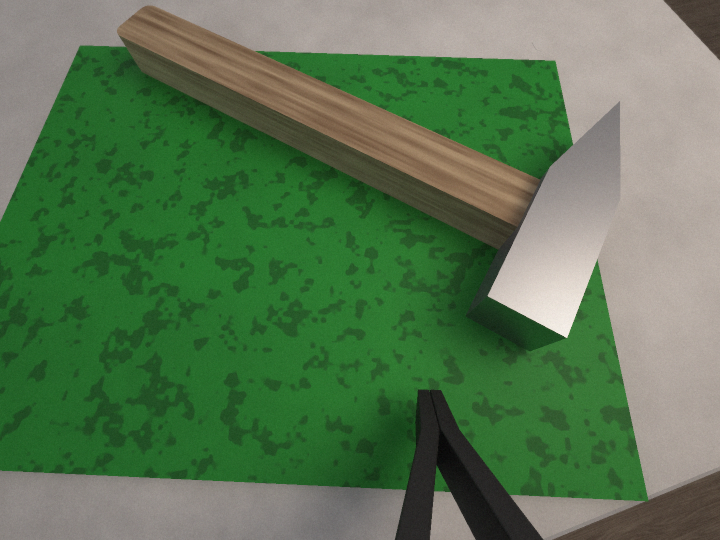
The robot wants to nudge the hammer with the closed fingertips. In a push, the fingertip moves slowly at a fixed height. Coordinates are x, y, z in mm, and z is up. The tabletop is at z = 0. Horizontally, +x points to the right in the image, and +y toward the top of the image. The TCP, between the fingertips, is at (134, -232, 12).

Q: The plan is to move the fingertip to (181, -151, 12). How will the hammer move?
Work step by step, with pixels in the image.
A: The push goes from (428, 406) to (520, 215).
In the image, it goes mostly up.
The center of mass is at (519, 218).
The push's line passes through the center of mass.
Pushing up, through the center of mass, slides it with almost no turn.
Answer: It slides along with almost no turn.
